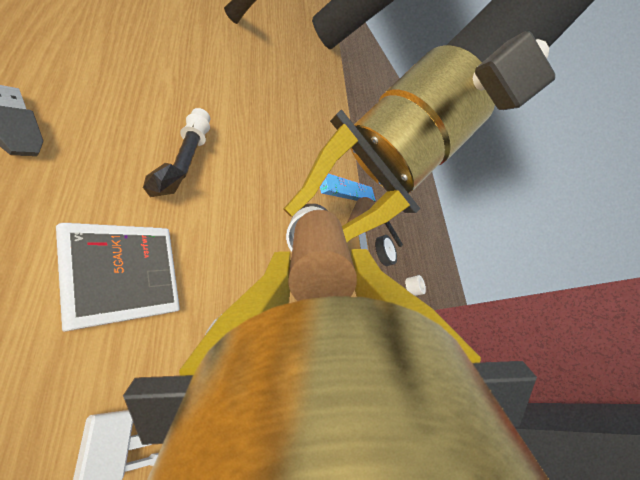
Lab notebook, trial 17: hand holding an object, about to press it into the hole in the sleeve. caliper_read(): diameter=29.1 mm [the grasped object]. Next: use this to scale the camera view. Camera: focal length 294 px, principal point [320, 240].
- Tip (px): [318, 232]
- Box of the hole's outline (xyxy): [288, 213, 335, 259]
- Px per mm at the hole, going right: 1.6
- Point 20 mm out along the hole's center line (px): [312, 245]
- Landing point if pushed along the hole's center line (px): [318, 229]
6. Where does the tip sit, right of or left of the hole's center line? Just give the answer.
Right
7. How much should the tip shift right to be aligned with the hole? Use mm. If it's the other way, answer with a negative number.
-3.9
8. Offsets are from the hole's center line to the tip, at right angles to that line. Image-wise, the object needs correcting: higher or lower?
Lower
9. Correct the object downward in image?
Yes
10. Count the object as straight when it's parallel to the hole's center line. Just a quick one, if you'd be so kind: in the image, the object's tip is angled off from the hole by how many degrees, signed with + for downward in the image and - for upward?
-9°
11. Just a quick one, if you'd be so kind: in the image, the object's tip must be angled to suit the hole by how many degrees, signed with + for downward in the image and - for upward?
+9°
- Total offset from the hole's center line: 6.5 mm
